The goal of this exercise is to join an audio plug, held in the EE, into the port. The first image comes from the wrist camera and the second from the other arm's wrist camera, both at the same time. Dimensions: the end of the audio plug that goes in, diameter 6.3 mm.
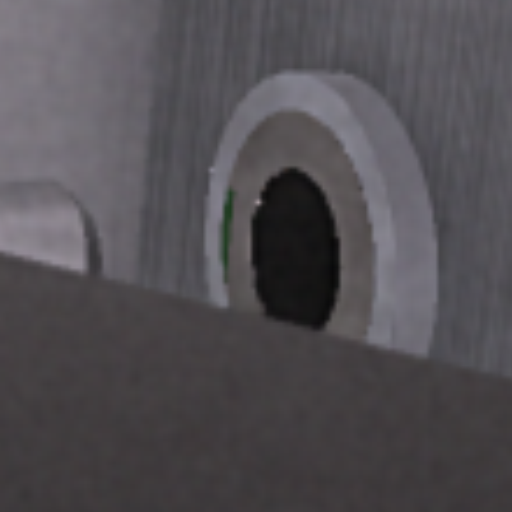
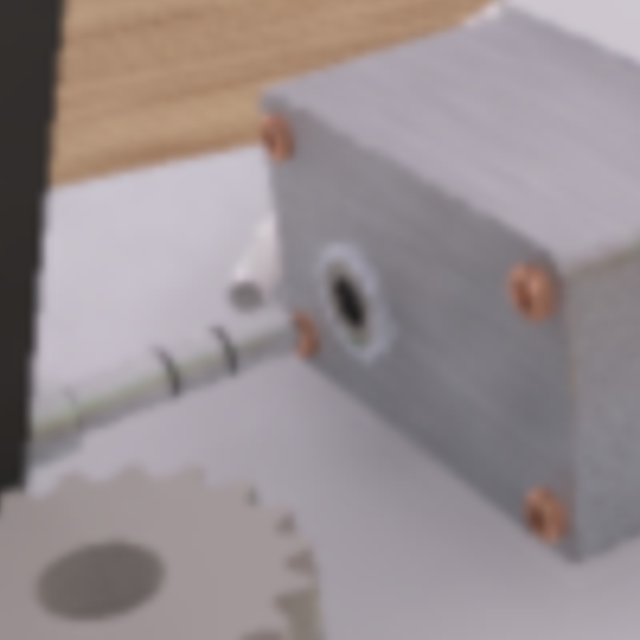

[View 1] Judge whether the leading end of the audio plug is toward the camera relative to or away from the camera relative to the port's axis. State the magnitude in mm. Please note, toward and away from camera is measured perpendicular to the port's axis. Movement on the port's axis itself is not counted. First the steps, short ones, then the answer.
View 1: tip at (76, 257), port at (295, 255)
View 2: tip at (289, 325), port at (349, 303)
Let g be the gap along the axis, d the offset away from view 1's camera, and s the offset downward in view 1
s ≈ 0.0 mm
In view 1 it looks 7.5 mm out along the axis: 0.9 g + 0.44 d = 7.5
In view 2 it looks 0.0 mm across the axis (down is positive): 0.97 d + 0.25 s = 0.0
Solving: g = 8.3 mm, d = 0.0 mm
Answer: 0.0 mm

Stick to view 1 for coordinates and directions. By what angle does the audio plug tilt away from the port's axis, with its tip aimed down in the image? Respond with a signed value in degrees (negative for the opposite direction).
0
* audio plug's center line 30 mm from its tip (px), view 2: (63, 413)
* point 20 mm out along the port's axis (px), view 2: (204, 358)
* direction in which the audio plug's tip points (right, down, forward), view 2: [0.85, -0.40, 0.35]
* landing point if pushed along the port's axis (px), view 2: (349, 303)
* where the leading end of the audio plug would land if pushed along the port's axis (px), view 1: (295, 255)
